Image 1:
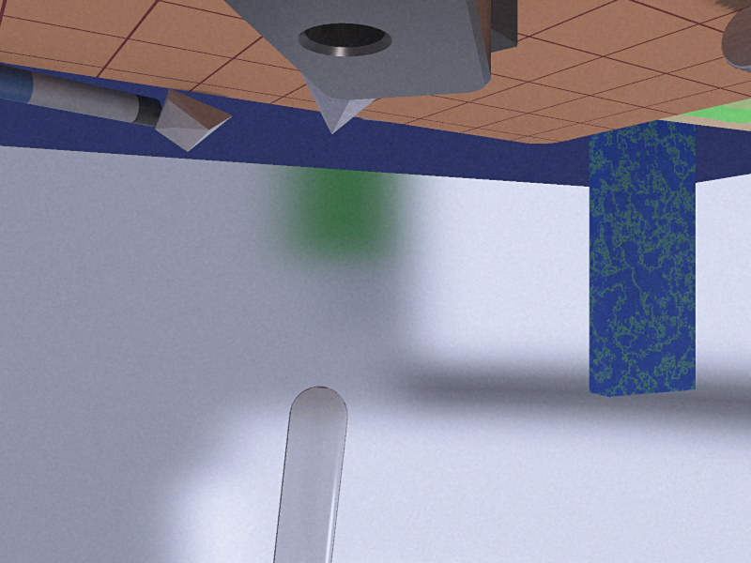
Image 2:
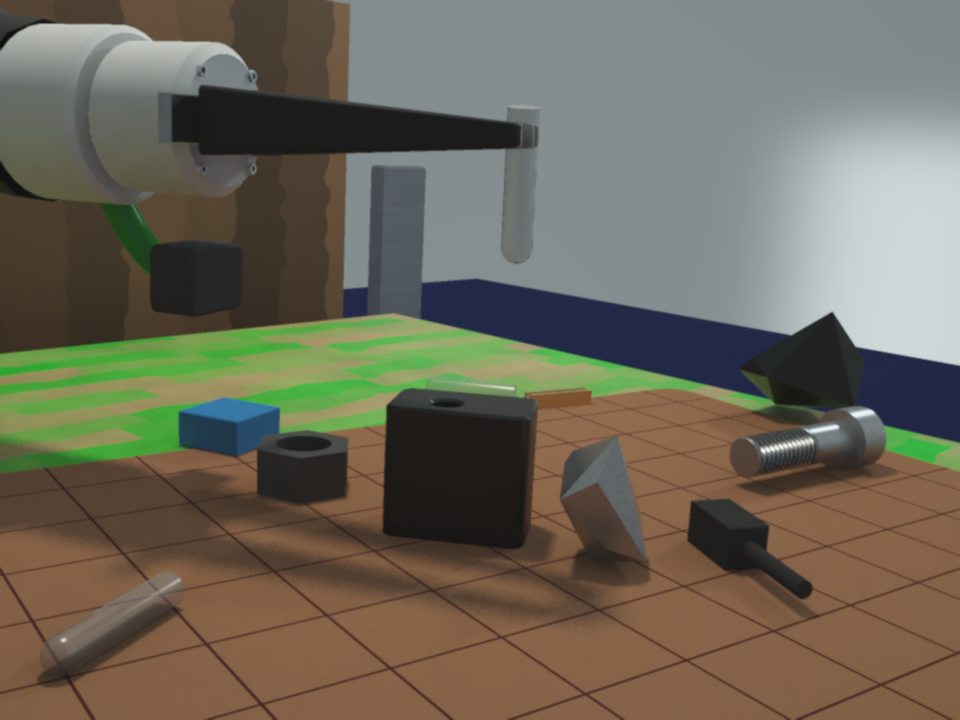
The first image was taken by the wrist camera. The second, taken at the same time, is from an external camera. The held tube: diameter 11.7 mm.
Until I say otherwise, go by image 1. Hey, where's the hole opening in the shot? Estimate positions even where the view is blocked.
(344, 41)

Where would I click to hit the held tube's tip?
(322, 387)

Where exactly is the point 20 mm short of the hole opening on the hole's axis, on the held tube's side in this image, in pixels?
(344, 167)

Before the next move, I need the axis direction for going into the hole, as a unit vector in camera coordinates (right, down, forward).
[0.00, -1.00, 0.00]

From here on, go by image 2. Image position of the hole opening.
(446, 402)

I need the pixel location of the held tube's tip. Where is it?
(516, 263)

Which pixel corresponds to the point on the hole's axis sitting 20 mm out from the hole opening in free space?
(448, 353)

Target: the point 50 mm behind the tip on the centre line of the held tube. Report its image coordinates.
(523, 126)

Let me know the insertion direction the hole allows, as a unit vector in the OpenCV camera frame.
[-0.05, 0.98, 0.20]

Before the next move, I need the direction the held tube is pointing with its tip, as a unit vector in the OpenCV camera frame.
[-0.04, 0.95, 0.32]

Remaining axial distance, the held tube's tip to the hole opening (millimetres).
58.8 mm

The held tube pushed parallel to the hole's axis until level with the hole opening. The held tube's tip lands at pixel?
(507, 415)

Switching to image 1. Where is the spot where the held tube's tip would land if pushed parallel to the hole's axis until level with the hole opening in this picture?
(322, 91)

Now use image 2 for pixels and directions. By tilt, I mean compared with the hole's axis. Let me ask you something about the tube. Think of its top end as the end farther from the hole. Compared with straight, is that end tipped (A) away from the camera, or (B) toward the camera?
B

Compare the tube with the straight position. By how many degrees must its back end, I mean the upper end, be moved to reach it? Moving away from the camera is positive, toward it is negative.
+7°

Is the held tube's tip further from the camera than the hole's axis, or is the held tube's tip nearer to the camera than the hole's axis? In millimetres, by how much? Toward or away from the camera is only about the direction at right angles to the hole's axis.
nearer, 15.8 mm
